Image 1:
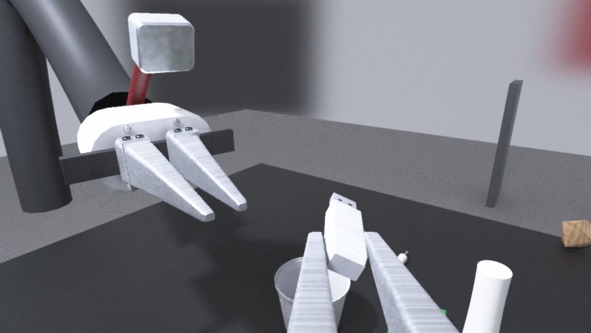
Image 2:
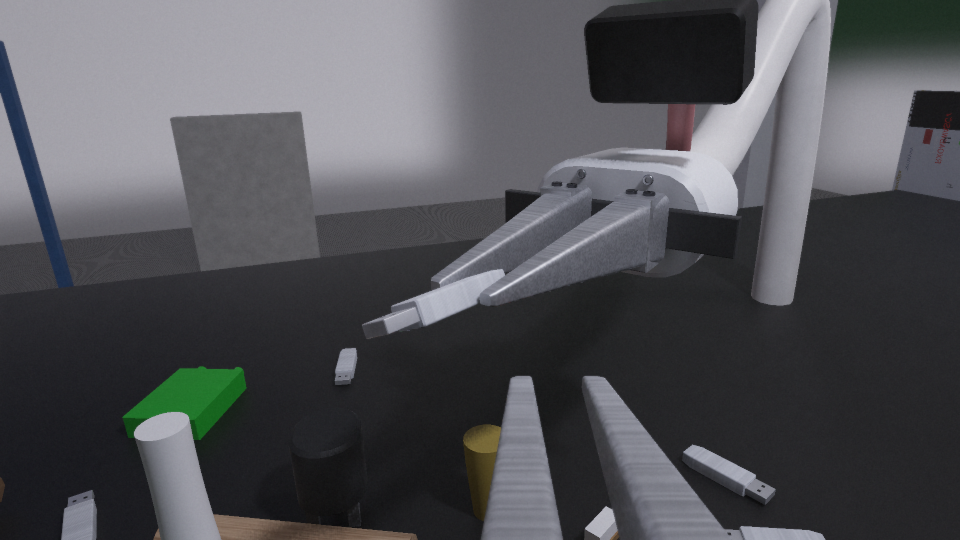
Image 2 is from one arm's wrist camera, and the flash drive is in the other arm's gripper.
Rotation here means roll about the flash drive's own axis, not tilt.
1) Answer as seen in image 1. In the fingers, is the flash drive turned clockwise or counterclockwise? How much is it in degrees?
24° clockwise
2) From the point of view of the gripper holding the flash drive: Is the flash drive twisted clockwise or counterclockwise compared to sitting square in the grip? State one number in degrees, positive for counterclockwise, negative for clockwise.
-24
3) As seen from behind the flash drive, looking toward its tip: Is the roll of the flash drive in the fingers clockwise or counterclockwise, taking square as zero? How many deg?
24° clockwise
